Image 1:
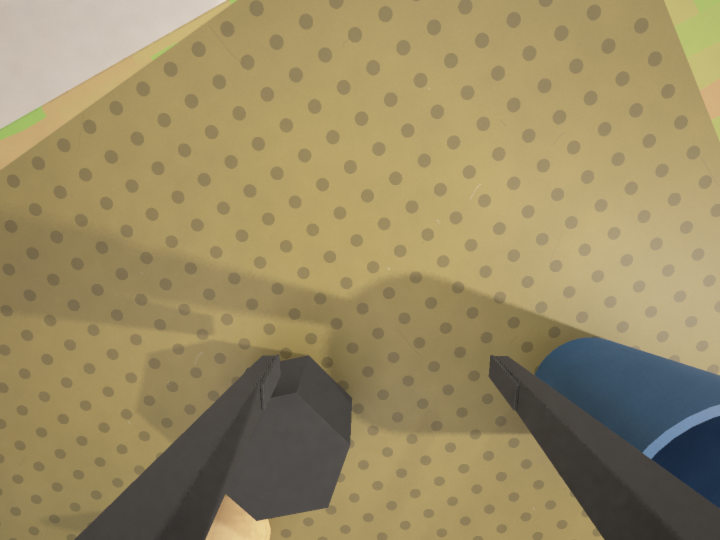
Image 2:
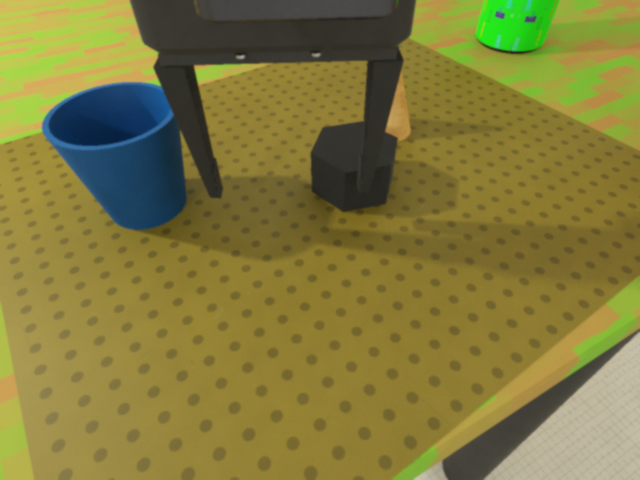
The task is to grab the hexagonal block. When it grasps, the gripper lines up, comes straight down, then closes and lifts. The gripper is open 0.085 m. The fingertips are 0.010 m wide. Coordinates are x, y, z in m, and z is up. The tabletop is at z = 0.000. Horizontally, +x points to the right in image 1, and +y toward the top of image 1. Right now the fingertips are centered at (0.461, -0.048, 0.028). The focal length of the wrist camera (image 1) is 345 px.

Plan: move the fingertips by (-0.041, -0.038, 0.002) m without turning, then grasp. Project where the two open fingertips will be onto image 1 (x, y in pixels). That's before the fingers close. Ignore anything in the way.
(185, 452) and (387, 453)

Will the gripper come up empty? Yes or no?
No

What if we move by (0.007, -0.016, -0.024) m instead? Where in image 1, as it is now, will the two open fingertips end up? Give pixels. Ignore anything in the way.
(308, 373) and (484, 373)

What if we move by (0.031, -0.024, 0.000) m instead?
(355, 419) and (558, 419)
